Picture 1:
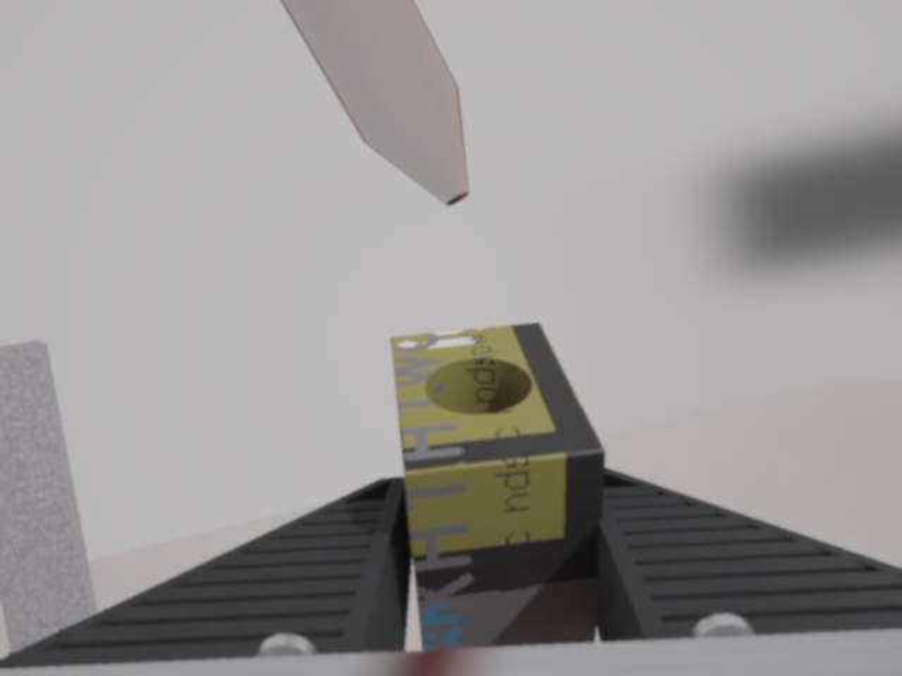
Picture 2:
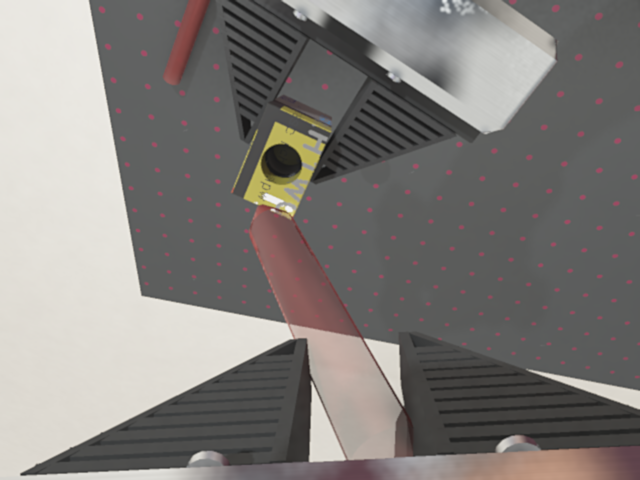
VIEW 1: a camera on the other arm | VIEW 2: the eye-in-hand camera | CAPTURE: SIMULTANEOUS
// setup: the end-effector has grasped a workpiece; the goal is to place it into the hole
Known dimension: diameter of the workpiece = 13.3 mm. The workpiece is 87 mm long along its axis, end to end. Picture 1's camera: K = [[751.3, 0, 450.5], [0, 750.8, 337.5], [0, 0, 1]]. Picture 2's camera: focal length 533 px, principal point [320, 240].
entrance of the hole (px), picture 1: [478, 384]
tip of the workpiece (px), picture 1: [457, 199]
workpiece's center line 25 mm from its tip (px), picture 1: [354, 12]
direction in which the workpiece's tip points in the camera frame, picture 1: [0.48, 0.79, 0.37]
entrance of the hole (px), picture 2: [281, 164]
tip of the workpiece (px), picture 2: [262, 209]
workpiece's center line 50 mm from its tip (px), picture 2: [316, 316]
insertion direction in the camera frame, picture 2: [0.03, -0.31, 0.95]
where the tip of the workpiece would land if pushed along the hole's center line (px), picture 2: [270, 193]
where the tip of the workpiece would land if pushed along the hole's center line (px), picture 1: [465, 347]
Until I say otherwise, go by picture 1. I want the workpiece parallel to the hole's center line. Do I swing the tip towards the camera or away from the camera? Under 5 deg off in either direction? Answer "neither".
neither
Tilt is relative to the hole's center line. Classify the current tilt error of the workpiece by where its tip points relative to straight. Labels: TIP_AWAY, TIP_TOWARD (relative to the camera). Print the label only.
TIP_TOWARD
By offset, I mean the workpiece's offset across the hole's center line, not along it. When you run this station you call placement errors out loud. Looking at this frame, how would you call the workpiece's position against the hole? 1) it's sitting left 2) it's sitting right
1
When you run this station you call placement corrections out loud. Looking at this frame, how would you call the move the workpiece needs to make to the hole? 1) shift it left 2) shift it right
2
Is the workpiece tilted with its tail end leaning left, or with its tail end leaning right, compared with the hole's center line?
left
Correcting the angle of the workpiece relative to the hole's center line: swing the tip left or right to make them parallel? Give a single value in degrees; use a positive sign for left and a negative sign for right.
26
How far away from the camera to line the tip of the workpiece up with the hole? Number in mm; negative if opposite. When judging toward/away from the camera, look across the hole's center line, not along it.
-10.3
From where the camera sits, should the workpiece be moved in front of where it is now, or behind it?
in front
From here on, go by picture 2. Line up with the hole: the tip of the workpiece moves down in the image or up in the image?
up
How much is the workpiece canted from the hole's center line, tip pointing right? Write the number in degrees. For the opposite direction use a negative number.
-21
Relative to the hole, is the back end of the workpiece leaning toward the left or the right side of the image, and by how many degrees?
Toward the right side, 21 degrees
